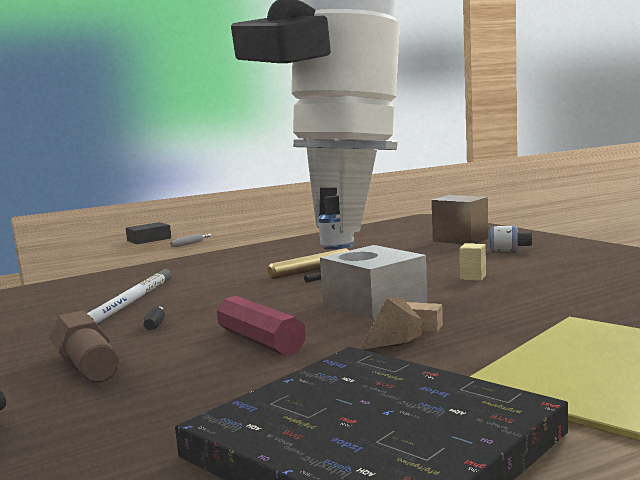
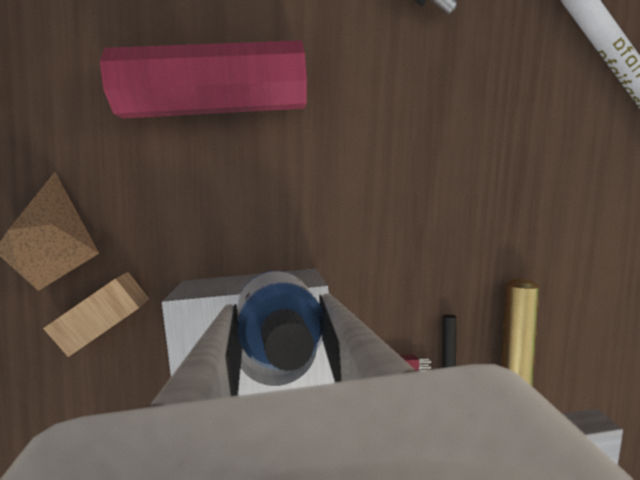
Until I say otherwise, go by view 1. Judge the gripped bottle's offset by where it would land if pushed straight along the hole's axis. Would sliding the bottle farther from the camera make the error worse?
No
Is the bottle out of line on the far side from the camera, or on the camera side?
On the camera side, 10.1 mm.
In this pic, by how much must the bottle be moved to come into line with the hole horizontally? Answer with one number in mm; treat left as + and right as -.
-13.8 mm
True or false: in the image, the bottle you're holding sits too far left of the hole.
True
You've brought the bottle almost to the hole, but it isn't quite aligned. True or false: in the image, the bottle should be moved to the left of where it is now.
False
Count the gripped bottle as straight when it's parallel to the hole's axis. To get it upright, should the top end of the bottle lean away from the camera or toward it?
toward
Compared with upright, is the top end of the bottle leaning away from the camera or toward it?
away
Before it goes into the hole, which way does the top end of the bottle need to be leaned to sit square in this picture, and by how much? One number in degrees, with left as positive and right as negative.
-2°
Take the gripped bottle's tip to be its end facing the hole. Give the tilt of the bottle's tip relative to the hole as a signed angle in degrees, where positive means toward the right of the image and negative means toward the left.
+2°
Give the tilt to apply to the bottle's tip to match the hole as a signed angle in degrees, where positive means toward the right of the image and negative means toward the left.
-2°
